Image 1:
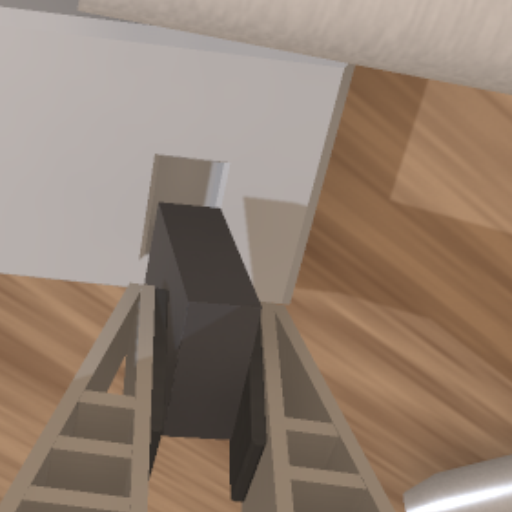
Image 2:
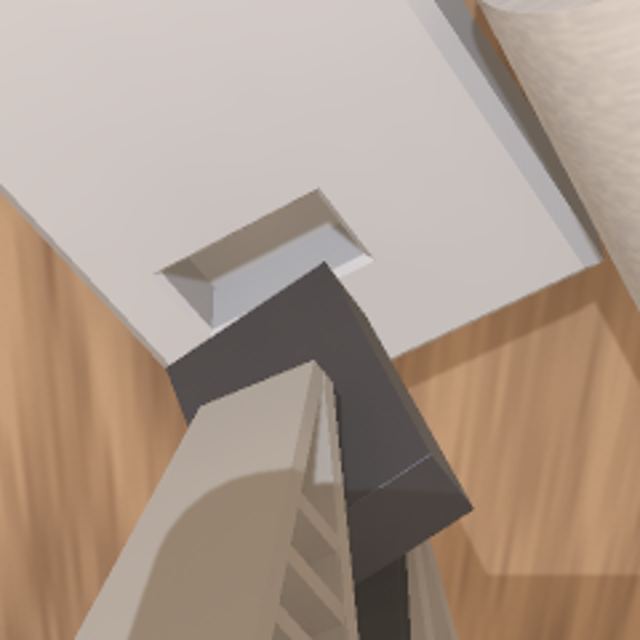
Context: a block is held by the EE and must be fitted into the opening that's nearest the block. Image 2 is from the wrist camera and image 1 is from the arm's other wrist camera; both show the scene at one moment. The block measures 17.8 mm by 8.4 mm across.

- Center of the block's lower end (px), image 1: [178, 264]
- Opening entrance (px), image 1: [182, 213]
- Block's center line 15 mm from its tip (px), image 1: [195, 320]
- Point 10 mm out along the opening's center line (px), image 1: [182, 259]
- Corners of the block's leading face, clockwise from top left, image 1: [158, 201], [220, 207], [197, 324], [138, 319]
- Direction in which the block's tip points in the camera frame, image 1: [-0.13, -0.42, 0.90]
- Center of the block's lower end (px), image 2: [266, 341]
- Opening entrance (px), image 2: [262, 267]
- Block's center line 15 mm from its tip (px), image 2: [315, 444]
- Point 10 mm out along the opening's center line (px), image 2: [261, 333]
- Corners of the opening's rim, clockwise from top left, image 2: [160, 277], [316, 196], [364, 258], [211, 334]
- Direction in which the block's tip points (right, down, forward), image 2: [-0.28, -0.58, 0.76]
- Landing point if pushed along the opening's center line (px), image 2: [267, 259]
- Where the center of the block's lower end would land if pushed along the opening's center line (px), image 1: [179, 207]
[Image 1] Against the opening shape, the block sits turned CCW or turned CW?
CW
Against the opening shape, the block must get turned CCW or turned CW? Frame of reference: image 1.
CCW
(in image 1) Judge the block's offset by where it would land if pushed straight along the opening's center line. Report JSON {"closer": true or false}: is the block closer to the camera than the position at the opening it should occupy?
{"closer": true}
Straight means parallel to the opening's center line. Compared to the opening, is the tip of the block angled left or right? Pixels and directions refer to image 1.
Left.
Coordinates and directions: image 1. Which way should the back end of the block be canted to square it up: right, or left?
It should be canted left.
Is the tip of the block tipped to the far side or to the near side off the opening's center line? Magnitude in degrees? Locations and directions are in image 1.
15° to the far side
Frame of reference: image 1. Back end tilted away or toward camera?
toward
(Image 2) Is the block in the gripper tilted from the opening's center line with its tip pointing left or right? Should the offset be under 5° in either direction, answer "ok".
Left
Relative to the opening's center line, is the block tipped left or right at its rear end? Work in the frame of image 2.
Right
